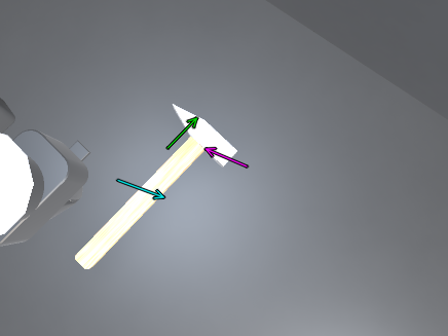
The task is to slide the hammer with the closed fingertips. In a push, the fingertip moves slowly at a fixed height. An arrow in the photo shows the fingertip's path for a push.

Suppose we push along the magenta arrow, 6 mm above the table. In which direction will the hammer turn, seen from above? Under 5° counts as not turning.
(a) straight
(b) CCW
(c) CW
a
